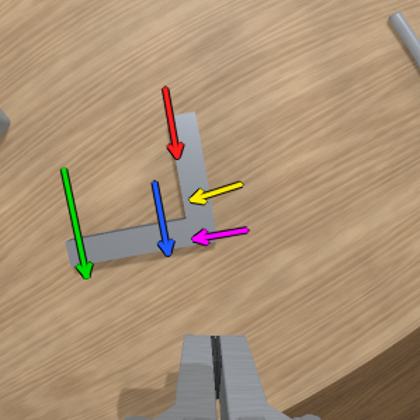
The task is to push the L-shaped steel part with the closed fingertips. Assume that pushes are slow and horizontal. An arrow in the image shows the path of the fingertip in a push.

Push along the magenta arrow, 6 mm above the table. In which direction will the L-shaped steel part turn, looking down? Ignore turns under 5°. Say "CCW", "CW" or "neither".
CW

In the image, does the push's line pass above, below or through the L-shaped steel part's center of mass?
Below it

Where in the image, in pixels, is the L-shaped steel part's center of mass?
(160, 210)

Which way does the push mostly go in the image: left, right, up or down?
left
